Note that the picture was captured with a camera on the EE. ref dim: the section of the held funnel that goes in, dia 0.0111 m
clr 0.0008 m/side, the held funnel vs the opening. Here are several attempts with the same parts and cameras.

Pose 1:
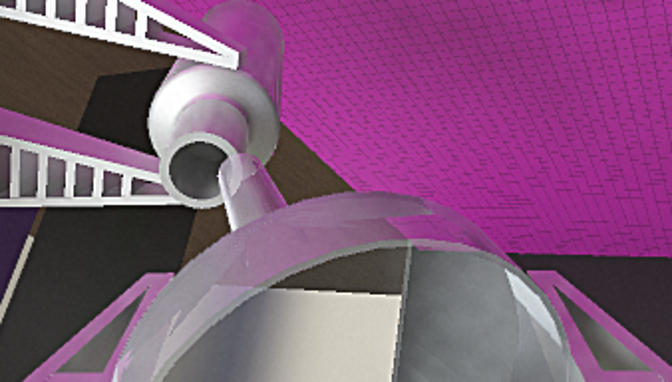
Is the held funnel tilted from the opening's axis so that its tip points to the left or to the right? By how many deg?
left, 15°
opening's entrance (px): (201,171)
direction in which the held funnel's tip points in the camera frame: [-0.31, -0.30, 0.90]
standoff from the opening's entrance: 0.0036 m

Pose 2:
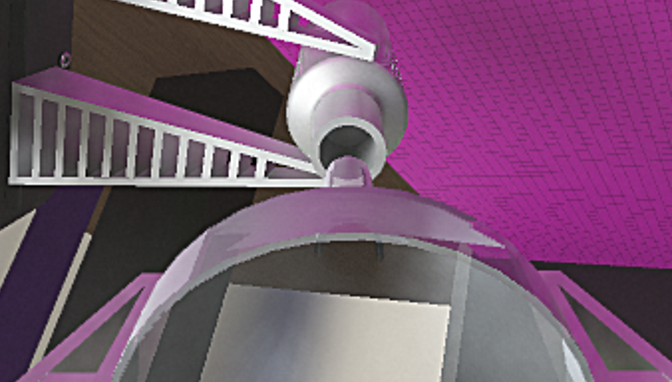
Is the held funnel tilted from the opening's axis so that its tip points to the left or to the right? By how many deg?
0°
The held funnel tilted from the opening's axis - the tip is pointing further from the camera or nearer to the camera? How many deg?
0°
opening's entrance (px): (348,152)
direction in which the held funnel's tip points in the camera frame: [0.01, -0.27, 0.96]
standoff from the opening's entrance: 0.0126 m

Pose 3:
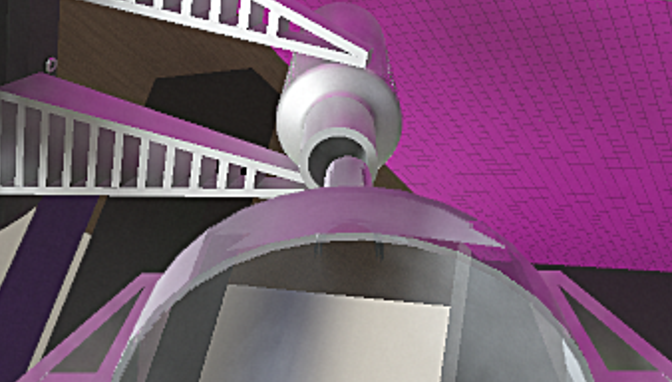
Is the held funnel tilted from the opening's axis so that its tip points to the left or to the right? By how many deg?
0°
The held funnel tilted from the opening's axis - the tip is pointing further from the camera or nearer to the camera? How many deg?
0°
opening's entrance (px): (338,164)
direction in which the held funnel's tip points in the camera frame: [0.01, -0.27, 0.96]
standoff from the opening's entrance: 0.0062 m

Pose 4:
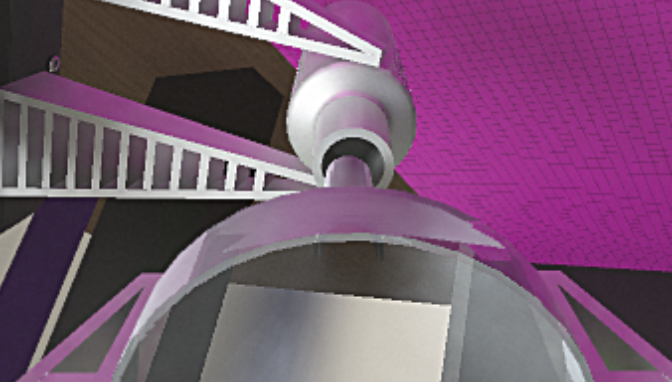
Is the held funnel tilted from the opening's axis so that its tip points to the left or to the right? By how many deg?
0°
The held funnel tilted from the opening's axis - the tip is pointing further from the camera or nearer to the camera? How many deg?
0°
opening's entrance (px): (353,166)
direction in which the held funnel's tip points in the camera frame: [0.01, -0.27, 0.96]
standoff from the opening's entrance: 0.0019 m

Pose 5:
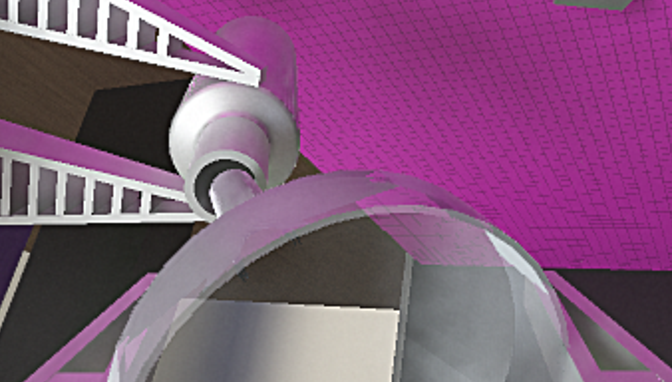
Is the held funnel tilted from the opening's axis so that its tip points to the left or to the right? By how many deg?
left, 15°
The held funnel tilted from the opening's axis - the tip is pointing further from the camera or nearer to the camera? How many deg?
further, 5°
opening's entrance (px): (225,188)
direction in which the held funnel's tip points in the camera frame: [-0.34, -0.22, 0.92]
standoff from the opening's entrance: 0.0031 m

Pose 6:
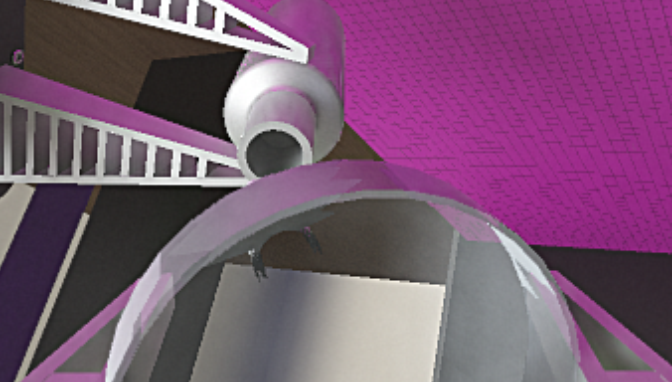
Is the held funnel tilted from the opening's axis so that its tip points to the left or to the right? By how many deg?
left, 13°
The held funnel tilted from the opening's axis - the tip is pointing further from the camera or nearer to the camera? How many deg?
further, 11°
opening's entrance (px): (274,156)
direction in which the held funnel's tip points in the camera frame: [-0.25, -0.17, 0.95]
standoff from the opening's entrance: 0.0159 m

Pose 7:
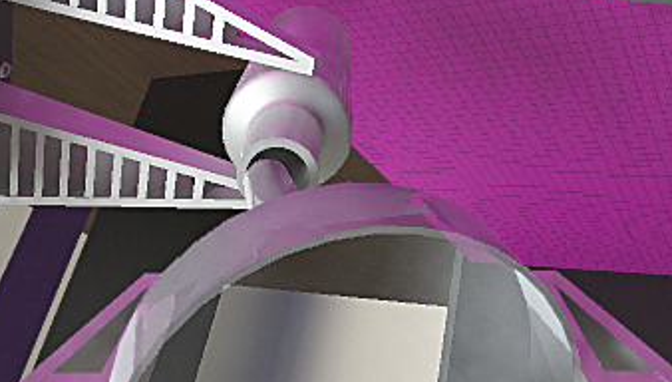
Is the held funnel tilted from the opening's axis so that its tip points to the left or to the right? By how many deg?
left, 14°
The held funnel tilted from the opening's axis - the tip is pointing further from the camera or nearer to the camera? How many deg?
further, 4°
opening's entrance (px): (277,176)
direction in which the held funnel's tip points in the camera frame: [-0.23, -0.26, 0.94]
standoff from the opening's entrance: 0.0018 m

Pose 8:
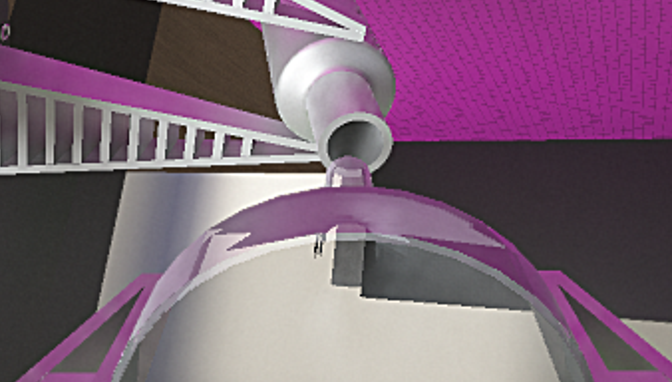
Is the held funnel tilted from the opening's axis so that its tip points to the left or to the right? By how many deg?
right, 7°
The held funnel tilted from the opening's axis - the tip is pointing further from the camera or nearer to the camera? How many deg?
further, 13°
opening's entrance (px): (355,145)
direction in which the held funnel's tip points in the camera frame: [0.01, -0.27, 0.96]
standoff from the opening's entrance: 0.0141 m
